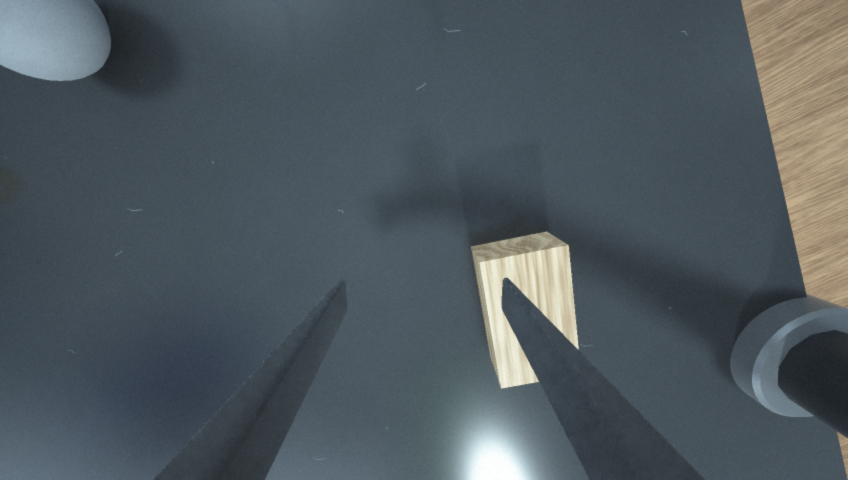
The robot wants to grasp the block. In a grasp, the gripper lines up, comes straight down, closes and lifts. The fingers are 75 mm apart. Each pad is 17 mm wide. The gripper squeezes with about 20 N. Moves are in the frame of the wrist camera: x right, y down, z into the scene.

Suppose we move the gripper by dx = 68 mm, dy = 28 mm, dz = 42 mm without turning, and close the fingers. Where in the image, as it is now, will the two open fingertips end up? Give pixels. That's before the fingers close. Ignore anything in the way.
(473, 329) and (595, 328)

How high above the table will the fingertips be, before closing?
40 mm

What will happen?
The fingers miss it, and close on air.

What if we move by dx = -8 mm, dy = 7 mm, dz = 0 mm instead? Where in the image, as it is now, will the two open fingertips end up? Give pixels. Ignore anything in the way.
(330, 309) and (486, 307)

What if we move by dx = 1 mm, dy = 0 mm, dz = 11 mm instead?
(353, 291) and (498, 289)

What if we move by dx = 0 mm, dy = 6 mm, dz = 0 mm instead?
(346, 306) and (501, 304)

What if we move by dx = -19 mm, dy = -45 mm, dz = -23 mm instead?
(287, 193) and (470, 191)

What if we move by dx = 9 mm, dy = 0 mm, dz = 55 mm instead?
(380, 280) and (495, 279)

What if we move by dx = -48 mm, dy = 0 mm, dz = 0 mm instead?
(246, 294) and (401, 292)

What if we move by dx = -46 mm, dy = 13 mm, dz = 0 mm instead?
(251, 322) and (407, 320)
